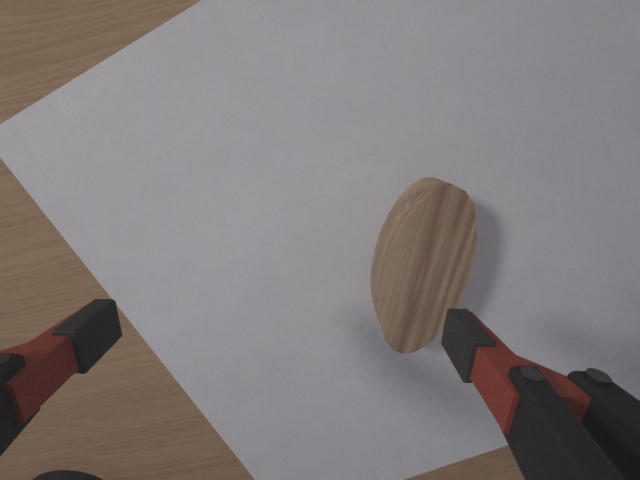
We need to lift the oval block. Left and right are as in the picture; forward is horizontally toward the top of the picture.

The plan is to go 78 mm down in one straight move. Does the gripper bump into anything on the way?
Yes.
